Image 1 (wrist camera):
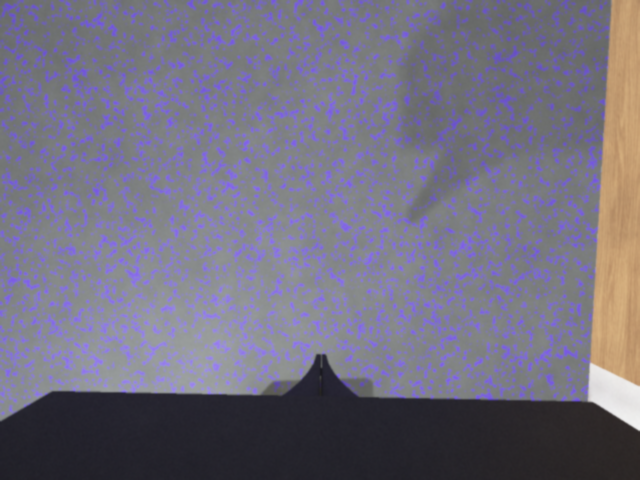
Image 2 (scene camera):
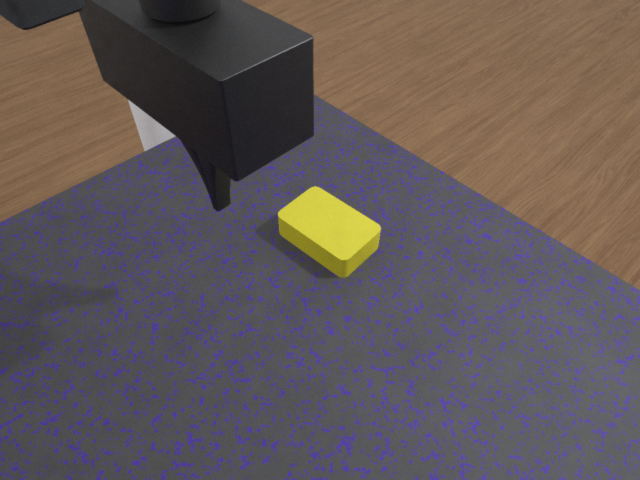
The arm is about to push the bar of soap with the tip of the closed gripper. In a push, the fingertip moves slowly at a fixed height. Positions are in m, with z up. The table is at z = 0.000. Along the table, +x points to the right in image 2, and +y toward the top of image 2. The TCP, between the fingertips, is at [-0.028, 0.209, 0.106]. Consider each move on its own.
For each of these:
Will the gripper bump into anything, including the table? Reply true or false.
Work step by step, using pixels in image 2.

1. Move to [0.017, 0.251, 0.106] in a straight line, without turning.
Path of the gripper's tip: [222, 206] to [285, 170]
Height above the table: 0.106 m to 0.106 m
Nothing is in the way.
Answer: false

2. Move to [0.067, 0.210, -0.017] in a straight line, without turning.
Path of the gripper's tip: [222, 206] to [341, 299]
Height above the table: 0.106 m to -0.017 m
After 0.134 m, a finger hits the table at [323, 291].
Answer: true

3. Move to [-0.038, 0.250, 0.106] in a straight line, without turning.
Path of the gripper's tip: [222, 206] to [216, 171]
Height above the table: 0.106 m to 0.106 m
Nothing is in the way.
Answer: false
